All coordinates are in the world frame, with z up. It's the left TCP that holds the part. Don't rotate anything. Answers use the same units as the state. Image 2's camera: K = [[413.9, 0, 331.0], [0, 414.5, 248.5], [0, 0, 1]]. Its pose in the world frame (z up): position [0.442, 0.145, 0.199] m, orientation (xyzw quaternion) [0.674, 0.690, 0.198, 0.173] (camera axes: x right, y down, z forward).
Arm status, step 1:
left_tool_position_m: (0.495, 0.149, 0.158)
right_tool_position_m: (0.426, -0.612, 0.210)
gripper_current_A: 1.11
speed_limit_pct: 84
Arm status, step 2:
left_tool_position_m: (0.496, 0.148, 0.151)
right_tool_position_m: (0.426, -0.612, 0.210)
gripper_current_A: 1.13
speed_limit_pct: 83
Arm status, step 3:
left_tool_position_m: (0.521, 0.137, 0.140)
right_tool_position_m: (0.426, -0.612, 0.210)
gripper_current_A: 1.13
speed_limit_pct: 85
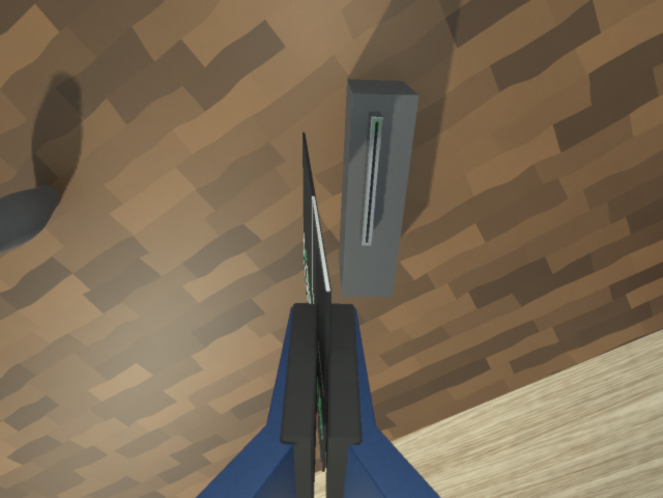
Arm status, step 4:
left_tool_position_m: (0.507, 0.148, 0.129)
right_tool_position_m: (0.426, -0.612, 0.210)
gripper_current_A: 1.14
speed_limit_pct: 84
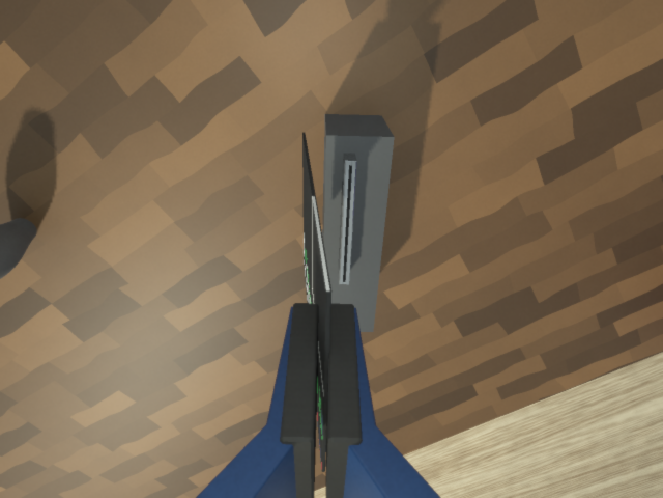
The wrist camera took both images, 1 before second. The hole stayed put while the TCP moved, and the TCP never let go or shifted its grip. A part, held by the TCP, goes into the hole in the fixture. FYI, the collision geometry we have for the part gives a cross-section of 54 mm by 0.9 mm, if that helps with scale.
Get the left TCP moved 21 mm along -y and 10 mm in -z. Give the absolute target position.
(0.507, 0.127, 0.119)
